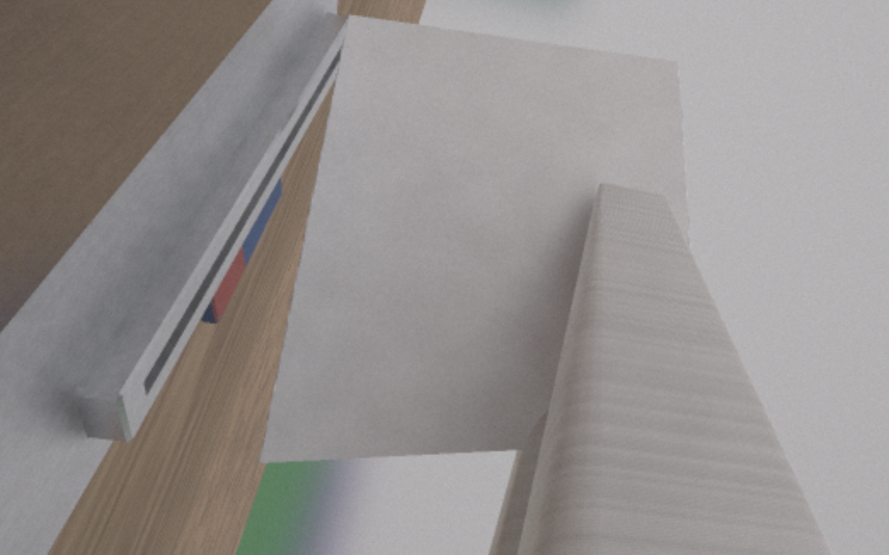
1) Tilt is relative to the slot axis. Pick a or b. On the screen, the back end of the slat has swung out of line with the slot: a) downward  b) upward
b
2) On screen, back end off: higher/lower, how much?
Higher, 7°
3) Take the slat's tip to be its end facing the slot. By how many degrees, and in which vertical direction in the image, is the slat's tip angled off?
7° down
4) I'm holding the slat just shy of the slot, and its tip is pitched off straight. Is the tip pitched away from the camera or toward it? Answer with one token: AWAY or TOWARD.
TOWARD
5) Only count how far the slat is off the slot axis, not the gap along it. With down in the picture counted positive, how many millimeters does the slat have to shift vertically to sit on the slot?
-3.8 mm
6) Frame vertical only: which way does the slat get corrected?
Toward the top
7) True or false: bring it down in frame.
False
